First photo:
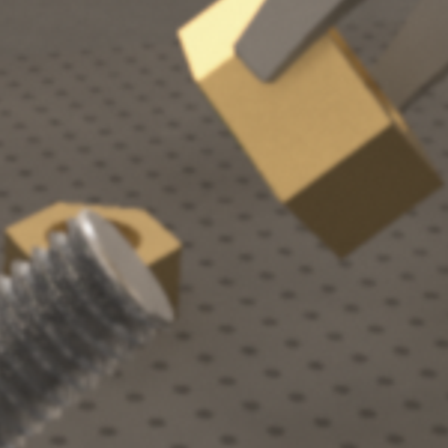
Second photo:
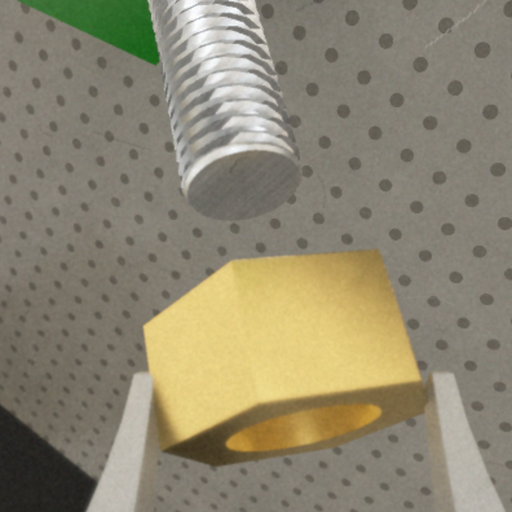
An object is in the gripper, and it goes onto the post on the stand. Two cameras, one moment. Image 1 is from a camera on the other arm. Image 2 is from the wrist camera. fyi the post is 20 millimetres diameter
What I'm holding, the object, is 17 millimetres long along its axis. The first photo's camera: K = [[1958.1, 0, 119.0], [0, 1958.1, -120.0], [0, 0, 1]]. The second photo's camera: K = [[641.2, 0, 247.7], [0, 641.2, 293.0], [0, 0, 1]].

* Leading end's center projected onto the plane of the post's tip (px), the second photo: (245, 179)
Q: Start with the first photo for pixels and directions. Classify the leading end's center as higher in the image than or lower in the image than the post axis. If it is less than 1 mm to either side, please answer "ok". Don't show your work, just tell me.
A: Higher
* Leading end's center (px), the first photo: (257, 145)
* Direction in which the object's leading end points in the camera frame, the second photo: [-0.19, -0.89, 0.41]
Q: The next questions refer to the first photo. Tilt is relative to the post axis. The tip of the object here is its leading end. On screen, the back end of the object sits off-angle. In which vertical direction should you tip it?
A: Up
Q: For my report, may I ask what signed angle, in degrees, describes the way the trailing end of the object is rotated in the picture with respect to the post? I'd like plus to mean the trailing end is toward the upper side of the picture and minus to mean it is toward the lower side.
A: -2°
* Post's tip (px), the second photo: (244, 187)
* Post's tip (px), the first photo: (130, 264)
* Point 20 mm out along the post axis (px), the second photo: (269, 298)
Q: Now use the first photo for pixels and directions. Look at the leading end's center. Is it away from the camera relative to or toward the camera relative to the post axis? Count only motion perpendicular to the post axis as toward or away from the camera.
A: Away
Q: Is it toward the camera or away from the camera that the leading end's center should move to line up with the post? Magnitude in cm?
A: Toward, 0.1 cm
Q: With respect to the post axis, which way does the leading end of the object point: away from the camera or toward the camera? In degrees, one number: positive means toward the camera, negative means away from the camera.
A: -1
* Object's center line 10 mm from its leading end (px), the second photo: (292, 378)
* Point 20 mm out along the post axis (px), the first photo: (247, 171)
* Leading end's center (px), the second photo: (276, 310)
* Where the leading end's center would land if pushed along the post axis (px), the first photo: (122, 252)
